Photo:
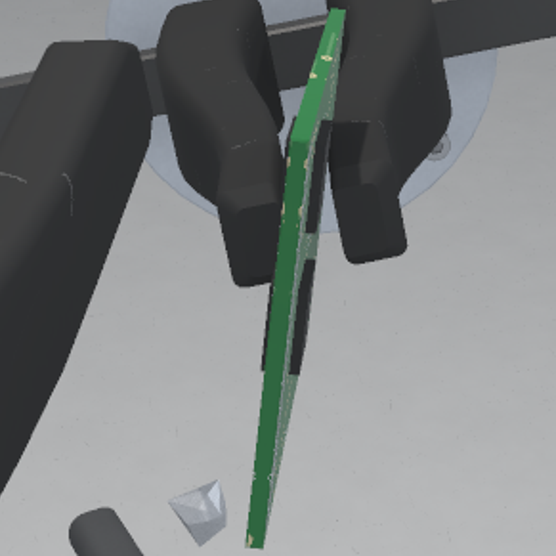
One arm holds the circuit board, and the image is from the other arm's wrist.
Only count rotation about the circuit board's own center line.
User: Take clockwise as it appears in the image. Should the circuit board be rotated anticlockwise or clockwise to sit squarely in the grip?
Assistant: anticlockwise

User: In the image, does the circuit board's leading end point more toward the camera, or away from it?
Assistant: toward
